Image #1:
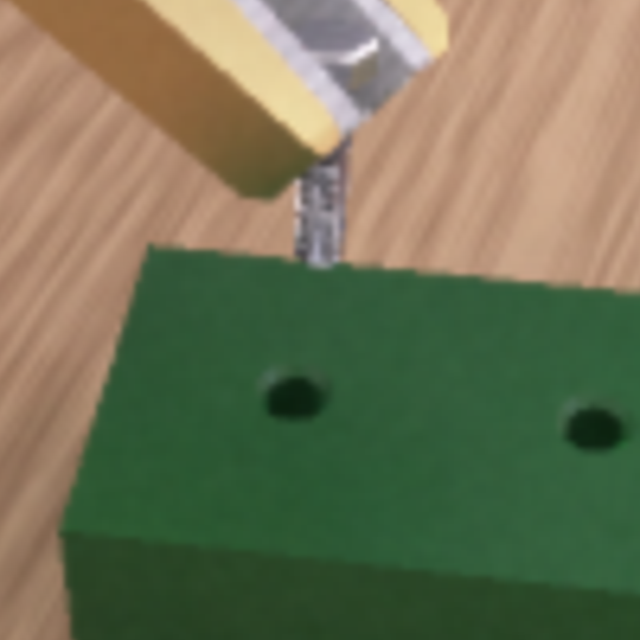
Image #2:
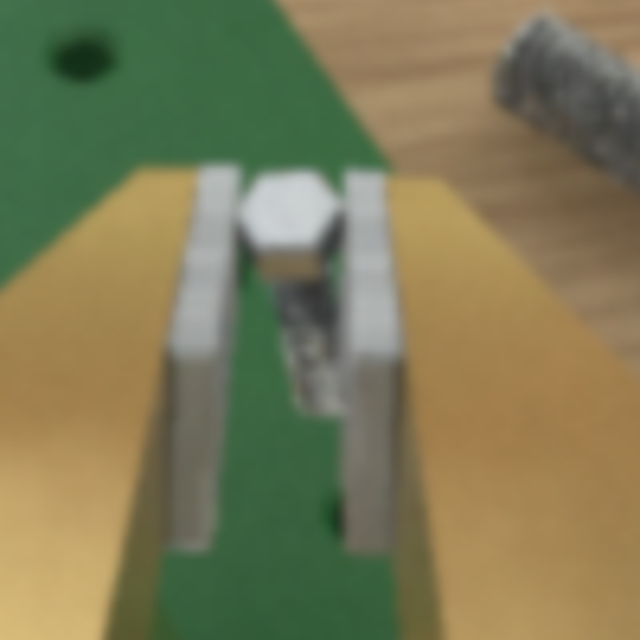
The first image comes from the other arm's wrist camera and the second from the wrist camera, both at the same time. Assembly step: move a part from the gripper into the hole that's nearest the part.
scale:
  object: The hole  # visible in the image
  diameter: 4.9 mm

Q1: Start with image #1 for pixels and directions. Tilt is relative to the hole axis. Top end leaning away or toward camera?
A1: away

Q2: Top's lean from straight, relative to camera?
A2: 8° away from the camera.

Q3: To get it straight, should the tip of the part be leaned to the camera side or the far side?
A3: Lean it 8° to the far side.

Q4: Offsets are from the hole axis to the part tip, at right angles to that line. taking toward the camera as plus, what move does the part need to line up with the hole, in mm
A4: +3 mm

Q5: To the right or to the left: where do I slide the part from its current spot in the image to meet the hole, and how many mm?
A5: To the left, 2 mm

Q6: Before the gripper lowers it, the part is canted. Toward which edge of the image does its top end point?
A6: Right

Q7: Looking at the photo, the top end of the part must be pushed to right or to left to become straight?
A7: left
